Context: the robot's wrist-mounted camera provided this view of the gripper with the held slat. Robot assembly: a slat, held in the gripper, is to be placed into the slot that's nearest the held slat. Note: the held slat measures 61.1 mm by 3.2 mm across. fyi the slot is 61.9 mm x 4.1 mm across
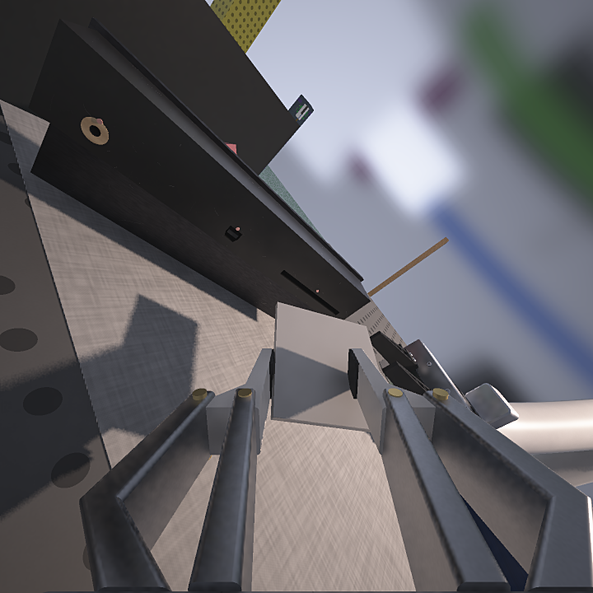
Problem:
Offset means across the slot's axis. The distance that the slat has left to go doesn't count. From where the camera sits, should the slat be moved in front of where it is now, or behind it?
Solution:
behind
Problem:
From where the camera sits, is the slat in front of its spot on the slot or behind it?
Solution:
in front
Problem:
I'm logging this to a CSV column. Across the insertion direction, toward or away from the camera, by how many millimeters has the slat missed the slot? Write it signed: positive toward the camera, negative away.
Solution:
7.7
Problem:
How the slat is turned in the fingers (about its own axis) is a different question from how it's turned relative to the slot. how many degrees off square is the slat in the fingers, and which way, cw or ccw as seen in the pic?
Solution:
23° cw
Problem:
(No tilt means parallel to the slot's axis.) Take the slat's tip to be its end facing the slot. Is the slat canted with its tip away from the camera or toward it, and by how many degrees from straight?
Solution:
Tip toward the camera, 2°
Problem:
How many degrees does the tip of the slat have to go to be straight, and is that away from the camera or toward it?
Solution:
2°, away from the camera
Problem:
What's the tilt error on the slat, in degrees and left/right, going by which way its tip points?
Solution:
7° right
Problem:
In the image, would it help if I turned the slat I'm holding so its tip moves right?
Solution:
No
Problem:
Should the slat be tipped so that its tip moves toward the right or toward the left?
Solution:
Its tip should move toward the left.
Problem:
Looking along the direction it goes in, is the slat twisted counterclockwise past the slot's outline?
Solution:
Yes.
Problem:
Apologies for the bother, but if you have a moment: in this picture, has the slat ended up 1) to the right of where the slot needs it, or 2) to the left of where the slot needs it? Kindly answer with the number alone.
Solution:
1
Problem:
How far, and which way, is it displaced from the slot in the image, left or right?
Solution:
3.0 mm right
